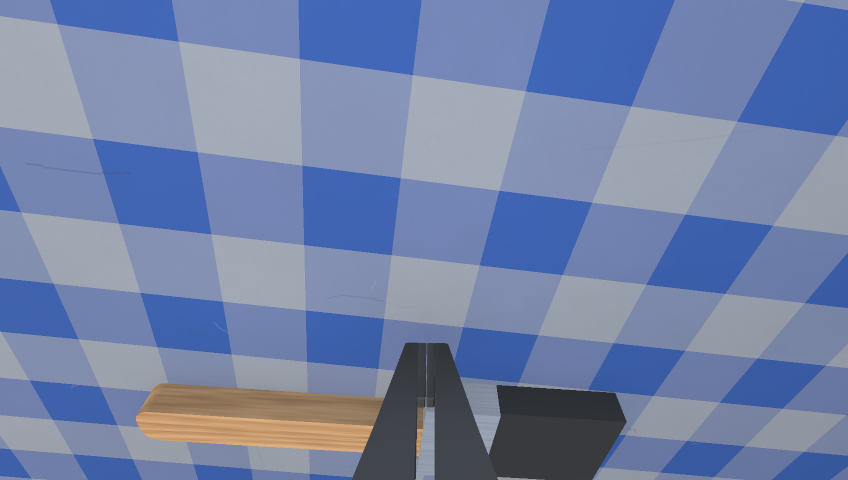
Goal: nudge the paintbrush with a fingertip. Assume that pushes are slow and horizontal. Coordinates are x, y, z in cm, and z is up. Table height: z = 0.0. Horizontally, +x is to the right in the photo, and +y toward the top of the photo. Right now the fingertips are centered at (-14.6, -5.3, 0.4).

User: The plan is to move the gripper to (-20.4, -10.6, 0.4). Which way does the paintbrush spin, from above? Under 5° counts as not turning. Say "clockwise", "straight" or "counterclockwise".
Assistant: counterclockwise
